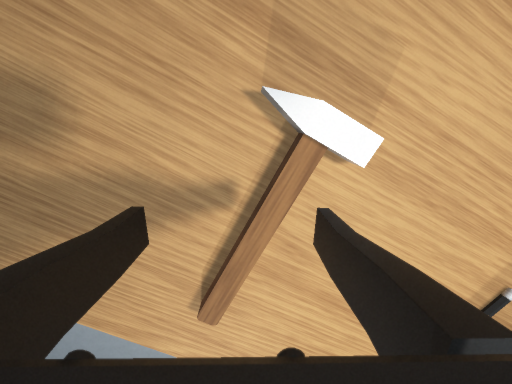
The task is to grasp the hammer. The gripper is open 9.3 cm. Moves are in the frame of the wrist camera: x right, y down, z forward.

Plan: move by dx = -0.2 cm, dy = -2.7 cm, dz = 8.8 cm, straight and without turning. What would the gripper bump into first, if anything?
The hammer

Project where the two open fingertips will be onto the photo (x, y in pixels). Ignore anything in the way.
(191, 182) and (287, 183)
